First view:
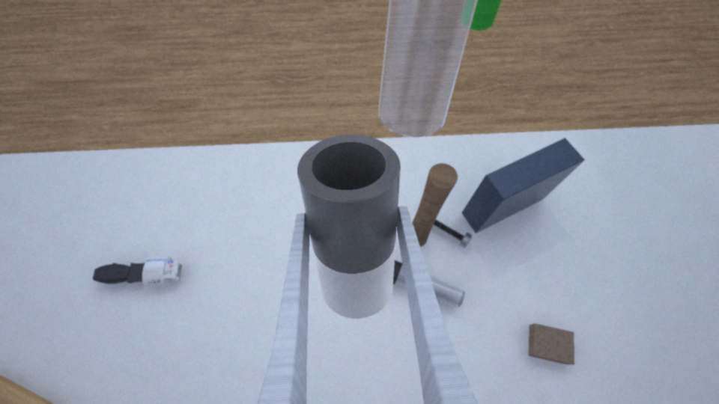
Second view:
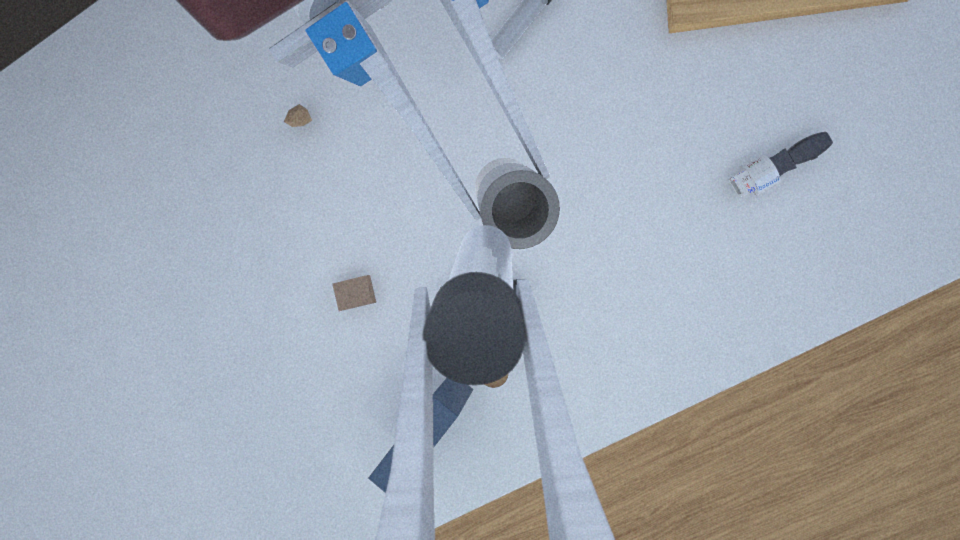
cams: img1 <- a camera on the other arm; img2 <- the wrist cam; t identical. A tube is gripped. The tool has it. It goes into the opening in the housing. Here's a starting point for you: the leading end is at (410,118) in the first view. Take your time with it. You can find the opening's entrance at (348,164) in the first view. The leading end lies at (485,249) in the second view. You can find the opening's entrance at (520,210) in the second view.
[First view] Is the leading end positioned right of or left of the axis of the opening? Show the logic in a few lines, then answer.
Leading end at (410,118), opening at (348,164)
Gap along the axis ≈ 12.1 mm
Pushed straight in, it lands at (407,153)
Its miss has a component of 59.0 px right
Scale that way ≈ 3.43 px/mm
Offset = 59.0 / 3.43 = 17.2 mm
=> Right
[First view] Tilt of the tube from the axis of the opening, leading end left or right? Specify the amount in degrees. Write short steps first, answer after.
Leading end at (410,118)
20 mm back along its center line: (424,45)
If it were straight, that would be at (416,44)
The difference has a component of 7.1 px right
At about 4.37 px/mm, that's 7.1 / 4.37 = 1.6 mm
Its rear end leans asin(1.6 / 20) = 5° that way, so its leading end points left
=> Left, 5 degrees
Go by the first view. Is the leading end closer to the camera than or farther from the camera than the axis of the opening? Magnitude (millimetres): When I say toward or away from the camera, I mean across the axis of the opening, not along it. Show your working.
The first view: leading end at (410,118), opening at (348,164)
The second view: leading end at (485,249), opening at (520,210)
Let g be the gap along the axis, d the offset away from the first view's camera, and s the offset to the right in the first view
s ≈ 17.2 mm
In the first view it looks 11.2 mm out along the axis: 0.76 g + 0.64 d - 0.07 s = 11.2
In the second view it looks 4.0 mm out along the axis: 0.21 g + 0.96 d - 0.19 s = 4.0
Solving: g = 12.2 mm, d = 4.9 mm
=> Farther, 4.9 mm
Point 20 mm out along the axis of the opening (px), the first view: (344,102)
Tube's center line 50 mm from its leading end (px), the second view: (479,298)
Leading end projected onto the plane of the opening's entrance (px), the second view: (484,241)
